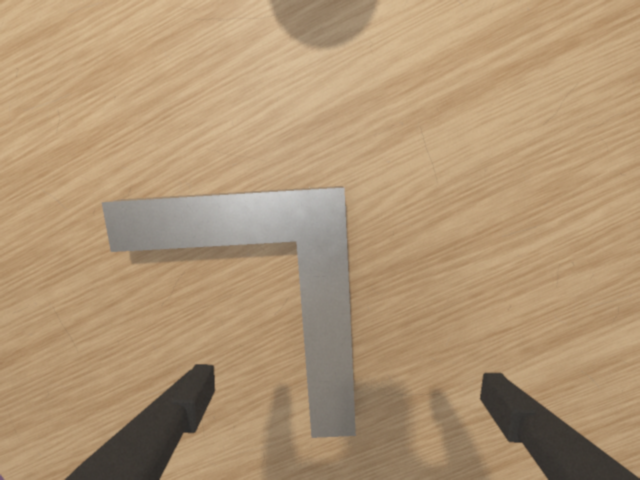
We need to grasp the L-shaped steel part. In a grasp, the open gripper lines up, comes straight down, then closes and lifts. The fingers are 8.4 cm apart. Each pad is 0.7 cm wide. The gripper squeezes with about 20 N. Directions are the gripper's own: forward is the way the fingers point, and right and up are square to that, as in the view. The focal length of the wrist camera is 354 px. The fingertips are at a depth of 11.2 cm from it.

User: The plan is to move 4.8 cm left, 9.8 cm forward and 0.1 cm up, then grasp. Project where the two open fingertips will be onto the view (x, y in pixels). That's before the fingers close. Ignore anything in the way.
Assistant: (183, 276) and (326, 280)

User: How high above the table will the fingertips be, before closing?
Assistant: 1.1 cm

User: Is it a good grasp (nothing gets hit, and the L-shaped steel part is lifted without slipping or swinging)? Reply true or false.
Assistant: false
